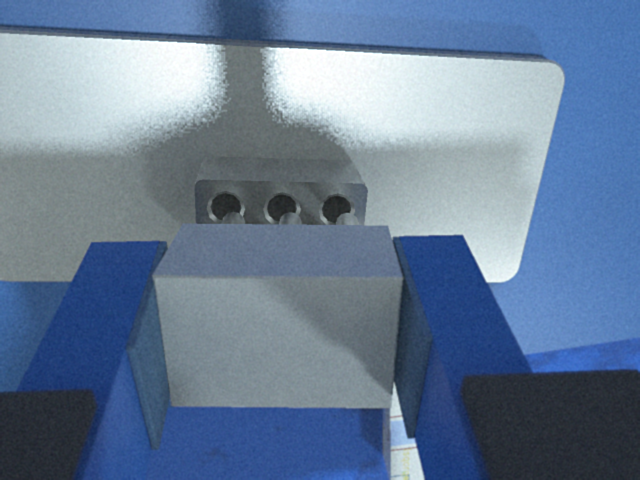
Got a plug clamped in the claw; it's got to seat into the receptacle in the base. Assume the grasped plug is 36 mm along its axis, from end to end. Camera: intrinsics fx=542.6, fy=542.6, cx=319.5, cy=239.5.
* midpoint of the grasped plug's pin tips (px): (290, 248)
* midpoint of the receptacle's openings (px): (281, 234)
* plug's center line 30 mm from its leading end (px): (281, 326)
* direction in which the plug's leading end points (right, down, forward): [0.00, -0.42, 0.91]
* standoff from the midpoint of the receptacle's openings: 4 mm
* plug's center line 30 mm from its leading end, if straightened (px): (300, 327)
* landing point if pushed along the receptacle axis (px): (290, 241)
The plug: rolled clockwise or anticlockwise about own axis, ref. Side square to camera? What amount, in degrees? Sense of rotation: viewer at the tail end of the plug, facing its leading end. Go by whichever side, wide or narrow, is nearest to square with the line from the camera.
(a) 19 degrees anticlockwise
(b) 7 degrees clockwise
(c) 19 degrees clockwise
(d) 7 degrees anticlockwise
d
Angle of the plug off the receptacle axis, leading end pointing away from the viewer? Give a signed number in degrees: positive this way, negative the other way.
1
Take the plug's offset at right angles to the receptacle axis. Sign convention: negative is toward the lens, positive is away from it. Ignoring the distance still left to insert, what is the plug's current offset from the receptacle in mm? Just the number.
2
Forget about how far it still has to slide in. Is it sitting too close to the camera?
No
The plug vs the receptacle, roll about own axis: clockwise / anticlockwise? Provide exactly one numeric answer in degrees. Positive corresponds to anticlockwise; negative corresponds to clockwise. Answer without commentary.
3
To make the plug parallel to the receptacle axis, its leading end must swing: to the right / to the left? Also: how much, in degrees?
left, 6 degrees
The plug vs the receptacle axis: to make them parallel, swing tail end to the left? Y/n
no
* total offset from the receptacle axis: 3 mm
